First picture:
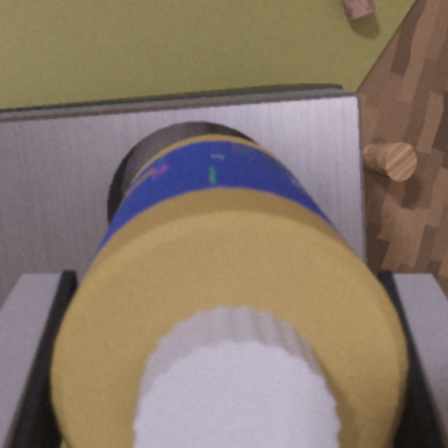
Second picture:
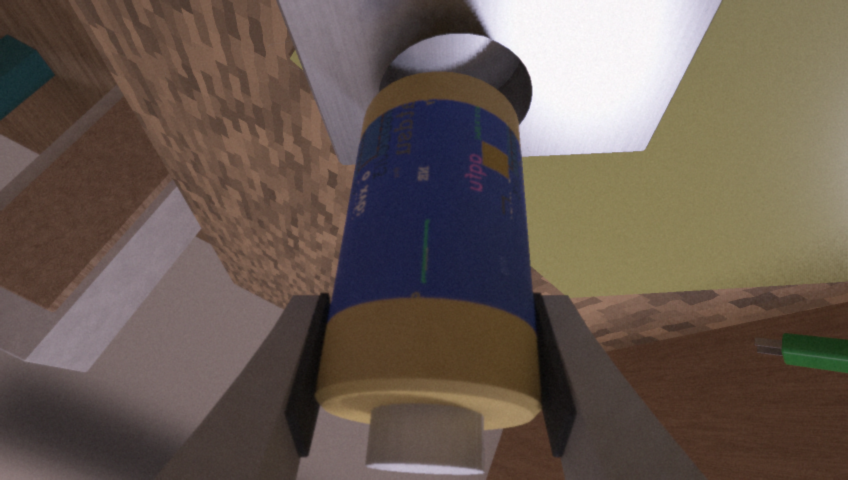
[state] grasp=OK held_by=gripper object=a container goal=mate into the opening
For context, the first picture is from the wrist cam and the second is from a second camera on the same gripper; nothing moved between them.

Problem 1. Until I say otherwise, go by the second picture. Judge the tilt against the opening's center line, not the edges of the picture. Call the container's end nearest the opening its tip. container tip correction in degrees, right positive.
-3
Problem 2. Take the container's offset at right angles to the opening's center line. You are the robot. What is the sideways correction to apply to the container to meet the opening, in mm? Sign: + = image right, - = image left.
+5.6 mm
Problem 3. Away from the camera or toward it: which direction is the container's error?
Toward the camera.
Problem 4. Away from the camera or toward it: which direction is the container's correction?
Away from the camera.
